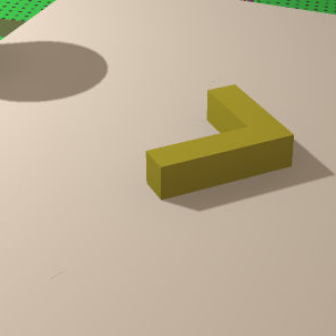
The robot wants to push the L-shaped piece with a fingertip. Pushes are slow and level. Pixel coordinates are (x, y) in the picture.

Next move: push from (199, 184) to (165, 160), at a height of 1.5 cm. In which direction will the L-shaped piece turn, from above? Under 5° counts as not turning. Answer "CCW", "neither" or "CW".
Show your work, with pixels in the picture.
In the picture, it goes mostly left.
The center of mass is at (228, 143). Projected to the push's height, it's at (228, 137).
The push's line passes below the center of mass.
Pushing left, below the center of mass, turns it clockwise.
Answer: CW
